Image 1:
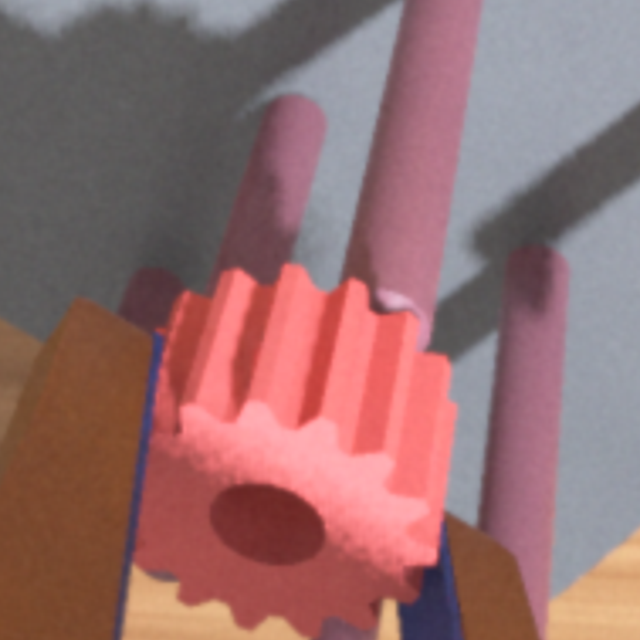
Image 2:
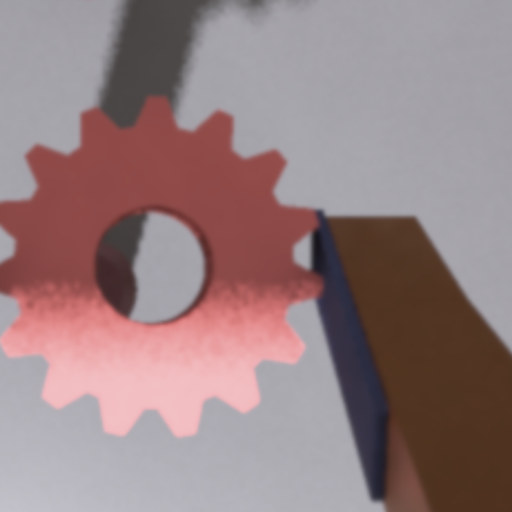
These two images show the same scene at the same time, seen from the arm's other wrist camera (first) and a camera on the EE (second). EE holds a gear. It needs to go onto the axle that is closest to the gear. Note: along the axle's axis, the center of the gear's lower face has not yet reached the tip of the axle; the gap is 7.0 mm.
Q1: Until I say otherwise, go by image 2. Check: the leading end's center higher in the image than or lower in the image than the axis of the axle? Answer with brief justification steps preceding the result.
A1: Leading end at (149, 267), axle at (86, 289)
Gap along the axis ≈ 7.0 mm
Pushed straight on, it lands at (147, 268)
Its miss has a component of 21.0 px up in the image
Scale that way ≈ 12.6 px/mm
Offset = 21.0 / 12.6 = 1.7 mm
So: Higher
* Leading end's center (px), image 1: (301, 383)
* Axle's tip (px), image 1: (378, 337)
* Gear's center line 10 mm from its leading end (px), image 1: (276, 487)
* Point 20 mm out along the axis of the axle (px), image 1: (337, 543)
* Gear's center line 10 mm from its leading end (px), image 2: (152, 266)
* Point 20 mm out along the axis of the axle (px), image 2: (85, 289)
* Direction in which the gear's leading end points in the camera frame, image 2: [0.00, 0.06, 1.00]
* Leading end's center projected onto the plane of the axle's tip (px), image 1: (317, 318)

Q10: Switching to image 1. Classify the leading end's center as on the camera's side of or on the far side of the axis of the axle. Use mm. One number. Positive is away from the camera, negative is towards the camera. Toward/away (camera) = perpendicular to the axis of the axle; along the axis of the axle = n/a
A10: -0.4
